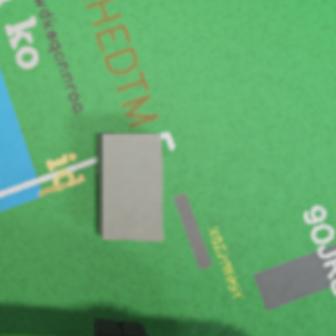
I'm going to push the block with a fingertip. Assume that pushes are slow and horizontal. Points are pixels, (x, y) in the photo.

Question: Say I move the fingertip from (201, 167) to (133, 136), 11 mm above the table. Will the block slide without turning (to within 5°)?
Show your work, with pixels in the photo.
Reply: In the photo, it goes mostly left.
The center of mass is at (128, 183).
The push's line passes above the center of mass.
Pushing left, above the center of mass, turns it counterclockwise.
Answer: No
